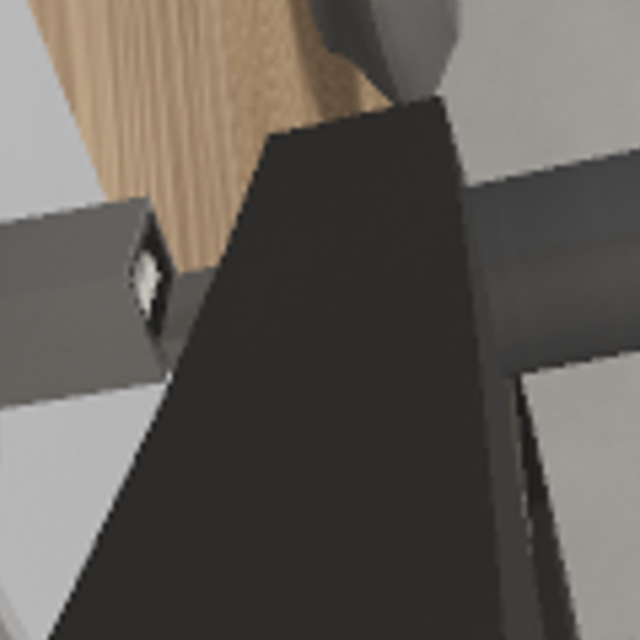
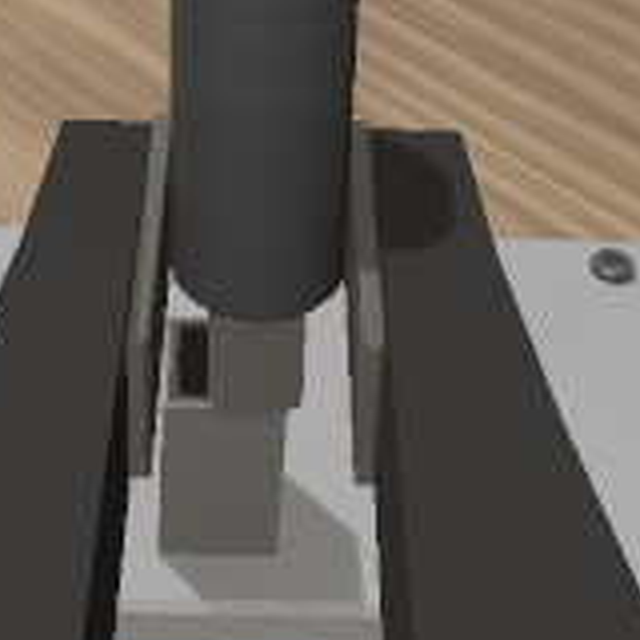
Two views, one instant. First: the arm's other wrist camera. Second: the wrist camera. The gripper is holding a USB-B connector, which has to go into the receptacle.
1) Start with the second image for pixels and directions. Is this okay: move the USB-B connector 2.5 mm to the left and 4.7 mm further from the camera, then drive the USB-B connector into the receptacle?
Yes. It's already straight, so go ahead.

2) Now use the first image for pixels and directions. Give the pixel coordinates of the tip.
(180, 345)

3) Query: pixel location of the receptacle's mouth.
(157, 287)

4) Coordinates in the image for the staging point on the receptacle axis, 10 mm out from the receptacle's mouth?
(283, 265)

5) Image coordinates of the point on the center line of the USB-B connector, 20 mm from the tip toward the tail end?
(441, 290)

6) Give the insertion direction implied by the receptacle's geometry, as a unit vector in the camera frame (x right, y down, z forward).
[-0.97, 0.18, 0.13]

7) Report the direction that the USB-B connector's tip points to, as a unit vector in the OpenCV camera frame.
[-0.97, 0.22, 0.11]

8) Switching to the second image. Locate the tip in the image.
(254, 384)

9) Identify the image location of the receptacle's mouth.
(224, 360)

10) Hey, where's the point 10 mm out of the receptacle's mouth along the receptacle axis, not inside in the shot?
(229, 266)

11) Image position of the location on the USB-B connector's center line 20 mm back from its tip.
(259, 178)

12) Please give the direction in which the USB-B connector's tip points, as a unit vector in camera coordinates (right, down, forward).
[0.00, 0.88, 0.47]

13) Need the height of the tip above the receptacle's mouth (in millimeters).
1.9

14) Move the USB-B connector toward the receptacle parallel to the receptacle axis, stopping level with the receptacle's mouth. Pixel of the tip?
(253, 402)

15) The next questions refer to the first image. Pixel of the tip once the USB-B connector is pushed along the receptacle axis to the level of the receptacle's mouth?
(155, 349)
